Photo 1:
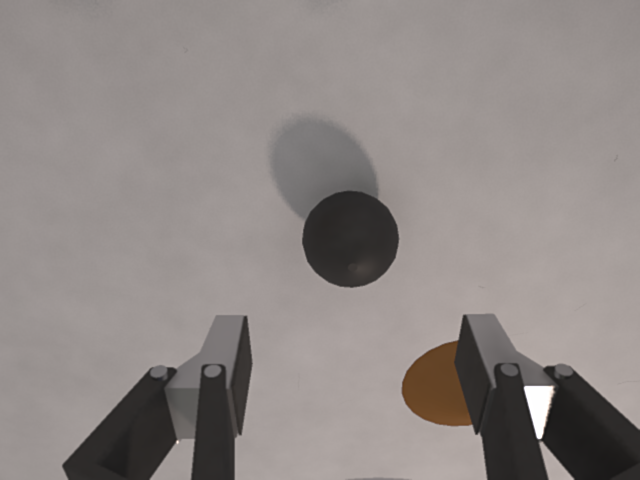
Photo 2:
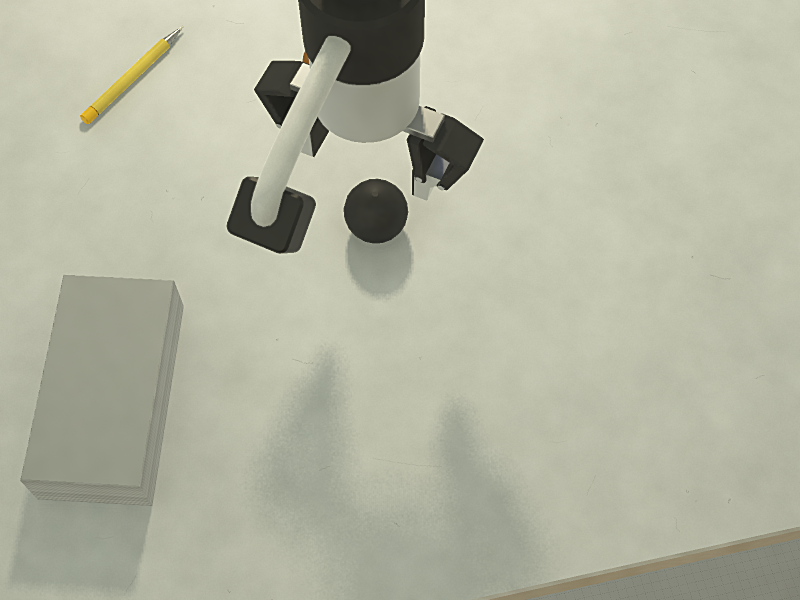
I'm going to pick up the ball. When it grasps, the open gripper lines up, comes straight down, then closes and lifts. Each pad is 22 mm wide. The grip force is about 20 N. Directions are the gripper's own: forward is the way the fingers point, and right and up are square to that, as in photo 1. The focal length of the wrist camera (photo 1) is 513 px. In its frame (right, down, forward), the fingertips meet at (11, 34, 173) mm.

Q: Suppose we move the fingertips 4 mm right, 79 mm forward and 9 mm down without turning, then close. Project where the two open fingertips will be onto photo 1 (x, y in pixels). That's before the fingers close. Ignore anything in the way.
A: (279, 238) and (426, 237)

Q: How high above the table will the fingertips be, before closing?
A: 24 mm

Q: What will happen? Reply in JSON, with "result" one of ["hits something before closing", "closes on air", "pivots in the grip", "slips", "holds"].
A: {"result": "holds"}

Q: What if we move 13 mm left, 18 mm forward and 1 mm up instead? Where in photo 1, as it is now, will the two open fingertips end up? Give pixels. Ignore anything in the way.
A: (220, 303) and (412, 302)

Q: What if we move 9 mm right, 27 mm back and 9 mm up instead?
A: (269, 381) and (517, 380)

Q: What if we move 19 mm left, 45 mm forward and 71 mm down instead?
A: (233, 382) and (377, 381)

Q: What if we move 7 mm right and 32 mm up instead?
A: (265, 263) and (496, 262)
